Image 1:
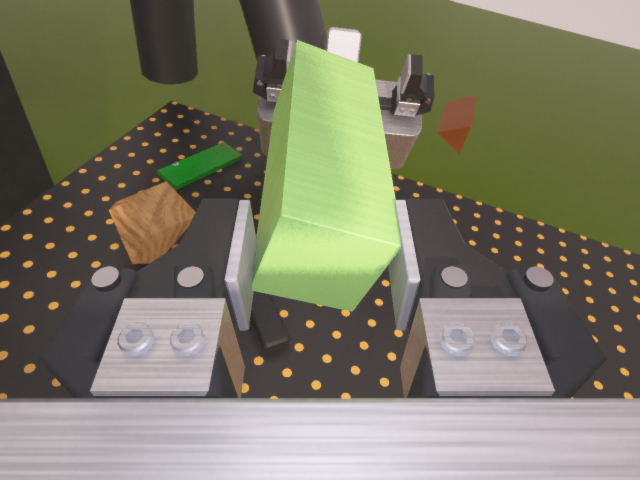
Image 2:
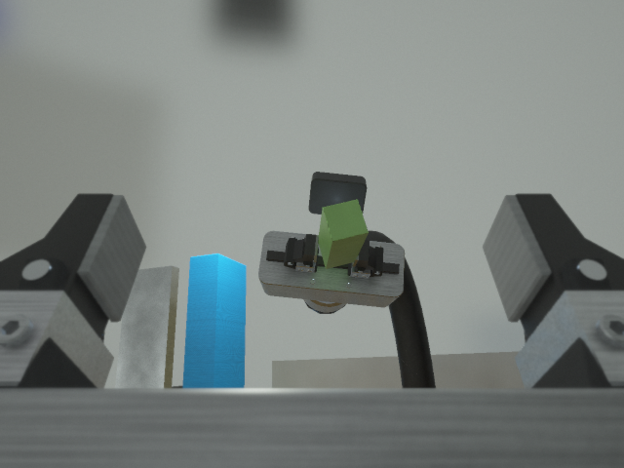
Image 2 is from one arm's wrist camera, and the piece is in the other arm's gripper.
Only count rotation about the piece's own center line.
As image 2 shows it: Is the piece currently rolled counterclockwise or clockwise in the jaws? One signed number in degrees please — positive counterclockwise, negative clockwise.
21
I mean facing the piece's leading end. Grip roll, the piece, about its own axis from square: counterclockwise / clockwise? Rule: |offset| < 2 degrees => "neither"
counterclockwise
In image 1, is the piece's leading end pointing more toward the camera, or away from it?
away
